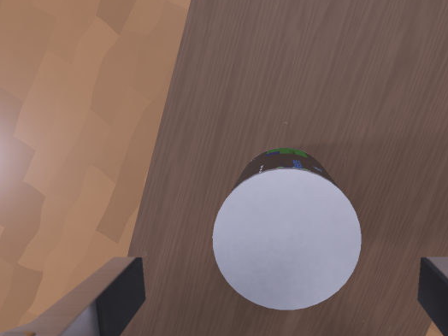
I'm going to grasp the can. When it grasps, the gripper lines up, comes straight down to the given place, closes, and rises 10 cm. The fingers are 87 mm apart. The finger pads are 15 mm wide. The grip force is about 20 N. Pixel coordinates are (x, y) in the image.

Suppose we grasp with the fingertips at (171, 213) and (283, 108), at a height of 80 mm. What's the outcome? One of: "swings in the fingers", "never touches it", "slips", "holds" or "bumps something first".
never touches it
